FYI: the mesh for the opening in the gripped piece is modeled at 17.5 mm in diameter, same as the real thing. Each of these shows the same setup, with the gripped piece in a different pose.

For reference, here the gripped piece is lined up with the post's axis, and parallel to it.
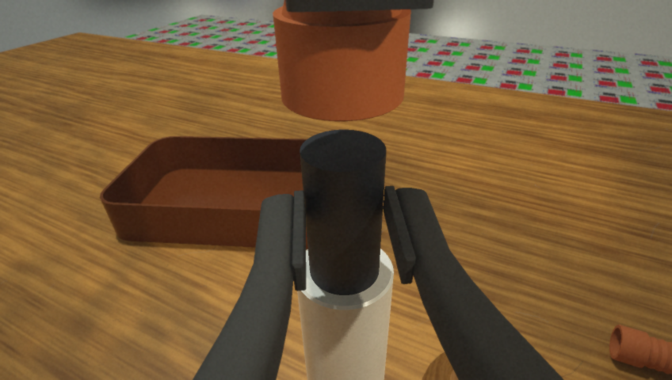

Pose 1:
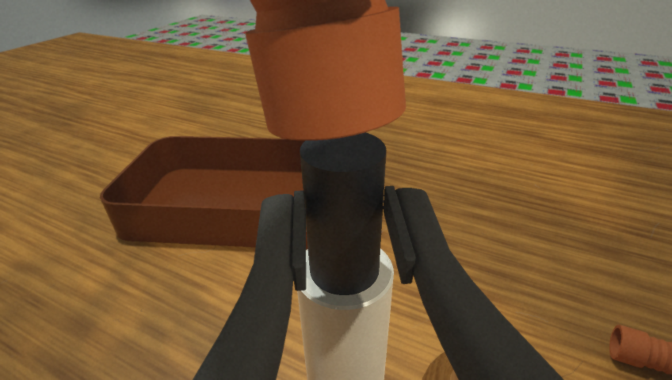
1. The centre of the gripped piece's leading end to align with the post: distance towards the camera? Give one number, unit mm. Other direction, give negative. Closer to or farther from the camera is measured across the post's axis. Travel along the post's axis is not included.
-10
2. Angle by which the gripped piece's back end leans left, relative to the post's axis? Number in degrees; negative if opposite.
7.4
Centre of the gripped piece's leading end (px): (336, 116)
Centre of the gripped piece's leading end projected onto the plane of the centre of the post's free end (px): (337, 177)
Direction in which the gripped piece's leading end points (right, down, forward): [0.15, 0.89, 0.44]
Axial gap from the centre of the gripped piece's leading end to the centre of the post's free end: 12 mm

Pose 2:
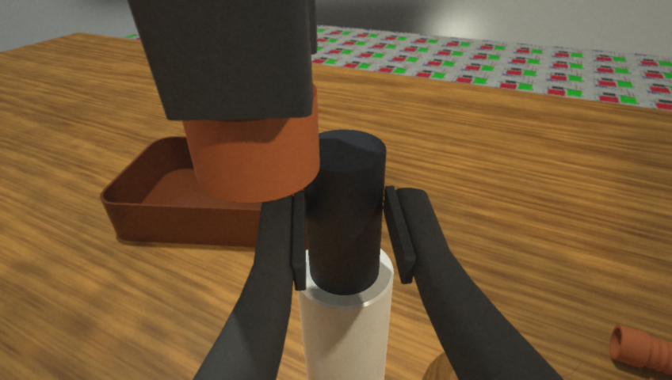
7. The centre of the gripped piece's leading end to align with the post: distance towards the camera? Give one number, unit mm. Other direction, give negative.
-5
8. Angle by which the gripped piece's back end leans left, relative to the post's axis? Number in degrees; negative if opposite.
-0.6
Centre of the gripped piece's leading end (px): (259, 168)
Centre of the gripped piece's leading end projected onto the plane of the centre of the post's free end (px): (259, 169)
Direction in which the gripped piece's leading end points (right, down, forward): [0.01, 0.82, 0.57]
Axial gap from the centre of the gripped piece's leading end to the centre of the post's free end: 0 mm

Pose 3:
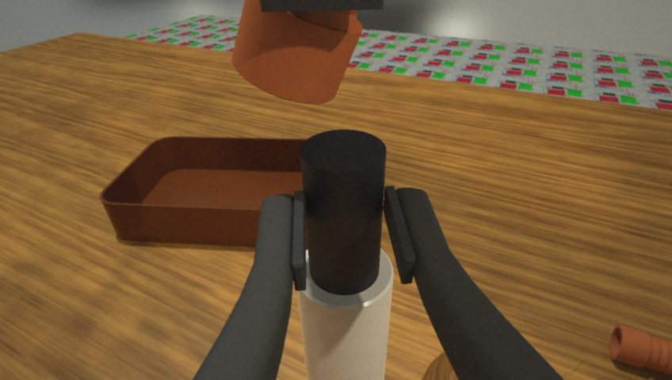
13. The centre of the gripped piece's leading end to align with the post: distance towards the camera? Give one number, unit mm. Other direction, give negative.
12
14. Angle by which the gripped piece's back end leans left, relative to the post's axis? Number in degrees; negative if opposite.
-22.1
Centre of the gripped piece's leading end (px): (285, 75)
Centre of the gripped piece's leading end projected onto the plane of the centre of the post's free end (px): (290, 125)
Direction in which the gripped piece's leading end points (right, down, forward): [-0.36, 0.74, 0.56]
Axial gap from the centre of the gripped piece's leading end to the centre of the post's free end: 11 mm

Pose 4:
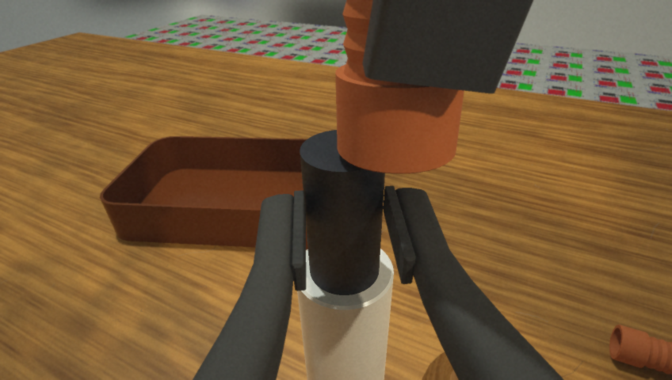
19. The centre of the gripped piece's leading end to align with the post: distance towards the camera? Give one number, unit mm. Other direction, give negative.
-2
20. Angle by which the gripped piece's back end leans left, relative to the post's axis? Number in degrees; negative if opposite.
0.8
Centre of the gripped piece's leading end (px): (395, 148)
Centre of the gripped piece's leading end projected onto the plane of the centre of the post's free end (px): (394, 154)
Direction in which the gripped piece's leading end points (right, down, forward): [0.03, 0.87, 0.49]
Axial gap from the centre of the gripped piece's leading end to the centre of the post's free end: 1 mm
